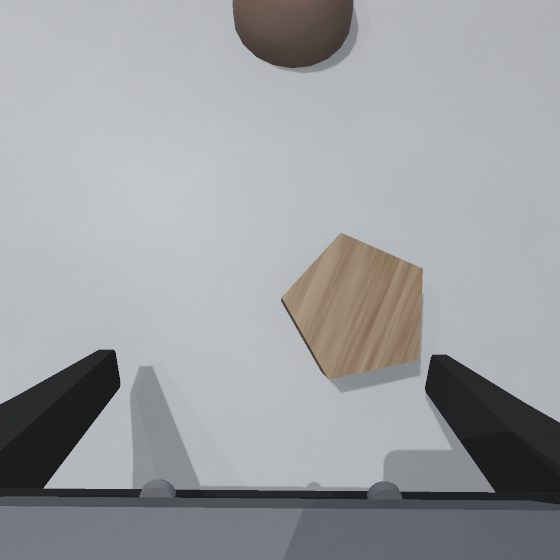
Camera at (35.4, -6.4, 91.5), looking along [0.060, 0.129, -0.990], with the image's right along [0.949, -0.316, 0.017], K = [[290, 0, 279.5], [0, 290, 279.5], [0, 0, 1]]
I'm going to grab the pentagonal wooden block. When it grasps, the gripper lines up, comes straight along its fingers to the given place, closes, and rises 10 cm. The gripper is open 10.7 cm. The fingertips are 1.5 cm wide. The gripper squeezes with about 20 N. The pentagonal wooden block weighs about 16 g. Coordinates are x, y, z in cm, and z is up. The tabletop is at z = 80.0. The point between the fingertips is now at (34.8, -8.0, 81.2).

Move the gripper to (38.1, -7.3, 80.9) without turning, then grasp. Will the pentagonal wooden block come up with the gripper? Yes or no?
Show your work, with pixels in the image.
Open fingertips: (206, 318) and (498, 323)
Their height above the table: 0.9 cm
Way in: clear.
The fingers overlap it by 1.1 cm from their tips.
Width at the pads: 4.6 cm
Once gripped, the pads press on it about 20° from head-on.
Weight: about 16 g
Center of mass: (352, 307)
The pads can hold that.
Answer: Yes

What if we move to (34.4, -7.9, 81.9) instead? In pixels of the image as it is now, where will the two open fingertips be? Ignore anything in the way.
(91, 372) and (425, 377)

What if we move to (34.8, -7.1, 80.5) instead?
(121, 341) and (410, 346)
